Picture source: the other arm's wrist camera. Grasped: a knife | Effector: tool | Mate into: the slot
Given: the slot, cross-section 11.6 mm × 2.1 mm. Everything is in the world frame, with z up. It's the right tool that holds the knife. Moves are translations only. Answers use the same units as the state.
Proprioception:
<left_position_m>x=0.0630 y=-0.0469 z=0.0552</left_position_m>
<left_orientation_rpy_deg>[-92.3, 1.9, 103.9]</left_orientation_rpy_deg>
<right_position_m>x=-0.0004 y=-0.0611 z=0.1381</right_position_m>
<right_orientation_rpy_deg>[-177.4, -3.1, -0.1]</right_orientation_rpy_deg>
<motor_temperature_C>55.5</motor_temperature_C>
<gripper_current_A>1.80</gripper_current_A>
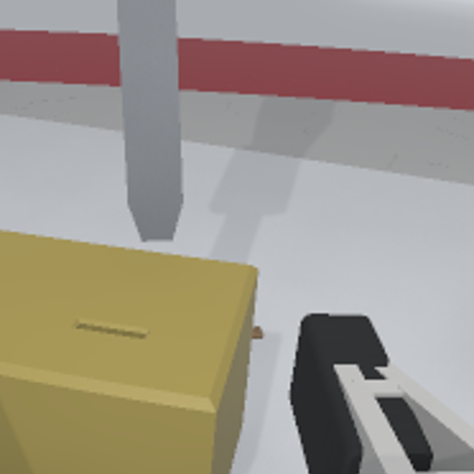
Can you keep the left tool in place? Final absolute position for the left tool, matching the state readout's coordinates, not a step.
x=0.0630 y=-0.0469 z=0.0552
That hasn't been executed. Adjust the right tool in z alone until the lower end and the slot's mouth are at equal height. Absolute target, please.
x=-0.0004 y=-0.0611 z=0.1364
